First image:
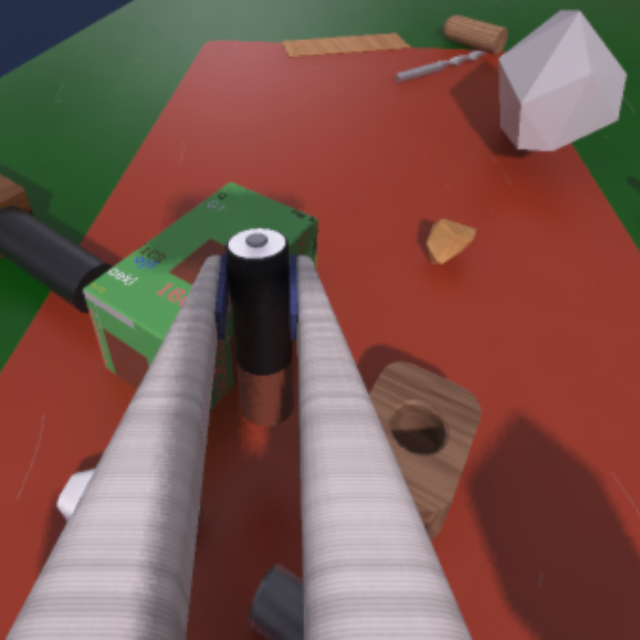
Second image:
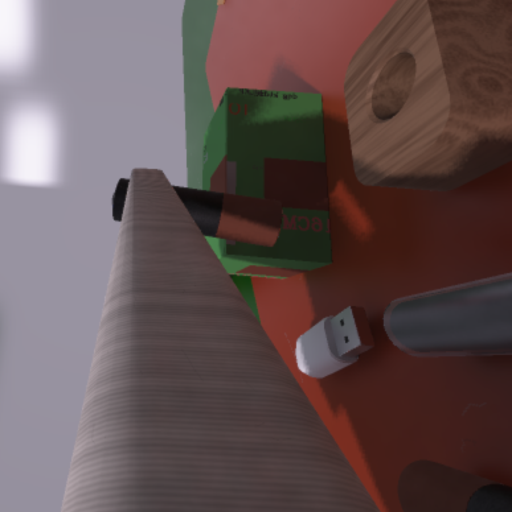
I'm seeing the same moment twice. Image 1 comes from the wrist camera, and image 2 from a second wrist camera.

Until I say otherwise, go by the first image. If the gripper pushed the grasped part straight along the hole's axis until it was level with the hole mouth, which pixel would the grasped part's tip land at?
(268, 433)
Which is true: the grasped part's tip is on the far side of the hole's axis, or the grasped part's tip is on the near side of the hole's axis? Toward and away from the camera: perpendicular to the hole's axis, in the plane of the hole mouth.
near side
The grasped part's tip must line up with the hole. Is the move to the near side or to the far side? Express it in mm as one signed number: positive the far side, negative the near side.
10
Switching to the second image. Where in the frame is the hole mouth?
(388, 86)
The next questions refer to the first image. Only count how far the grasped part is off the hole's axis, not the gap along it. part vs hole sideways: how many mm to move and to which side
41 mm, right
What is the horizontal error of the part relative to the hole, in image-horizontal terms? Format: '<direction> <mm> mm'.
left 41 mm
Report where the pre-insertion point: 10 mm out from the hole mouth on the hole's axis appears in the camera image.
(423, 405)
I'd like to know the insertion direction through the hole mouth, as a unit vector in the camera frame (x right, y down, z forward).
[0.00, 0.82, 0.58]
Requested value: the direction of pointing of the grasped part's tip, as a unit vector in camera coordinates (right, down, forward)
[0.04, 0.91, 0.42]
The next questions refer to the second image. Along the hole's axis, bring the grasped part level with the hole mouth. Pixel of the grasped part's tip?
(320, 228)
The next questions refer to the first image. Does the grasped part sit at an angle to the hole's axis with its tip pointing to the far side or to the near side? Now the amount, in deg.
10 degrees to the near side
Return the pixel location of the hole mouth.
(418, 426)
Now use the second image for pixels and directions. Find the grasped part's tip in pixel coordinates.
(276, 224)
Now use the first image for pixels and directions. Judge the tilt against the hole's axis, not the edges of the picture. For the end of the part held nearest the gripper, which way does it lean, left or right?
left
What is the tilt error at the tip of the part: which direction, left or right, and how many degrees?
Right, 4°
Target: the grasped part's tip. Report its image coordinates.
(267, 405)
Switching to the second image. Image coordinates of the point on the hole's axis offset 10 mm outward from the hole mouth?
(345, 83)
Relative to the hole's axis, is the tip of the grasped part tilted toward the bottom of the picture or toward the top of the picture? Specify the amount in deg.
3 degrees down
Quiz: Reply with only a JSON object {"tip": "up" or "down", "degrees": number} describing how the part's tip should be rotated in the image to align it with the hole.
{"tip": "up", "degrees": 3}
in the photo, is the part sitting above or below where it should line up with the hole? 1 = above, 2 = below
2
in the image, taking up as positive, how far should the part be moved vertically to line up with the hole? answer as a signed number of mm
+38 mm
